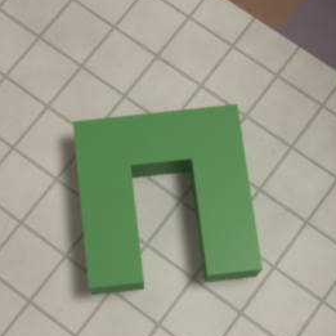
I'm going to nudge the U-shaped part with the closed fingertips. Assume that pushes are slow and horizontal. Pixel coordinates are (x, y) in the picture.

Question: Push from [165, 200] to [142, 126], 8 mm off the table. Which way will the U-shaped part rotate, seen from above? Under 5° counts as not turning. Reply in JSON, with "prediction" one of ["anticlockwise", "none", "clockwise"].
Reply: {"prediction": "none"}

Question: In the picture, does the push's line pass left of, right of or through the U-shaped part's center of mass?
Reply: Through it

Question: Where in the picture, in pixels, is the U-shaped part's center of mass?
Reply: [163, 190]

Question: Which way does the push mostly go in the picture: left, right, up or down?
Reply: up
